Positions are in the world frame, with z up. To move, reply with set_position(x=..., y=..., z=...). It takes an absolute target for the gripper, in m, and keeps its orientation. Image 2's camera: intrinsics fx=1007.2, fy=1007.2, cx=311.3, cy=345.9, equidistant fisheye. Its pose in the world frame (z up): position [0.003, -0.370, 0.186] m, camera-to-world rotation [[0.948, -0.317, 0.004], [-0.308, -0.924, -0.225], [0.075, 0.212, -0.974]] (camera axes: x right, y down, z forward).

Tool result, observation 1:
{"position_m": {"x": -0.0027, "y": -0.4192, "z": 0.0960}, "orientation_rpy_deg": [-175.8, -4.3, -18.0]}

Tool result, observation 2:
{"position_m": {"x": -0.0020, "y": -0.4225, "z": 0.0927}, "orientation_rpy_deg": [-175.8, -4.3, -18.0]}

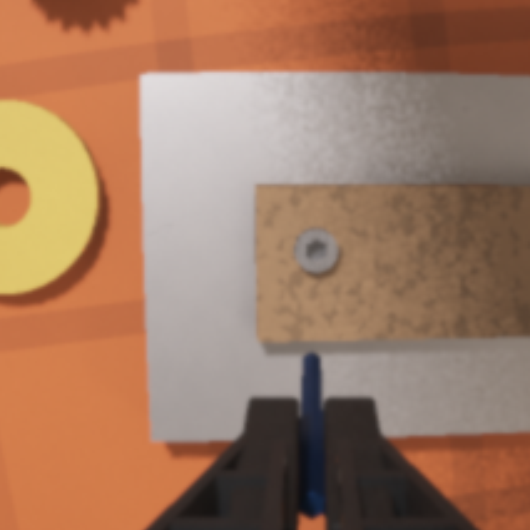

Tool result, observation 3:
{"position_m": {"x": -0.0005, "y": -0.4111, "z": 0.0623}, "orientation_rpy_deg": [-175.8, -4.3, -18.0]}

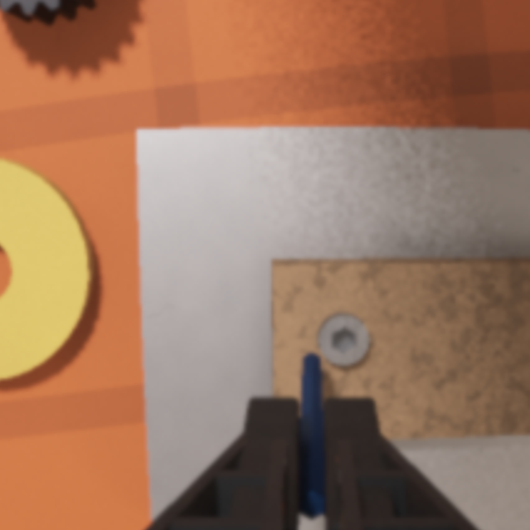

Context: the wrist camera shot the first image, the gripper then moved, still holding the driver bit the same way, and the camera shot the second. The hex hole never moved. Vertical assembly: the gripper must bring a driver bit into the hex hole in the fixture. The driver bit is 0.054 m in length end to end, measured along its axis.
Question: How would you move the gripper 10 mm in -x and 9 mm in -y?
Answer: set_position(x=-0.0105, y=-0.4201, z=0.0623)

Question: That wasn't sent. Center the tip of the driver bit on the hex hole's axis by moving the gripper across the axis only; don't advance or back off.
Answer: set_position(x=0.0057, y=-0.4106, z=0.0623)

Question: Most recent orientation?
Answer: [-175.8, -4.3, -18.0]
